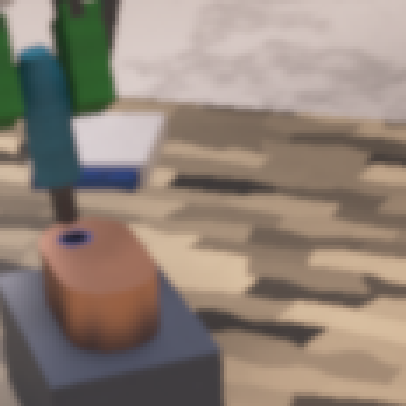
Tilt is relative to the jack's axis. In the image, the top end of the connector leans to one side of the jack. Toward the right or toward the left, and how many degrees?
Toward the left, 5°
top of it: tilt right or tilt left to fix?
right
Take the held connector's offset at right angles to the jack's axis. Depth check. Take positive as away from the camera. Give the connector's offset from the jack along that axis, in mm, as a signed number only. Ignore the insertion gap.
+3.0
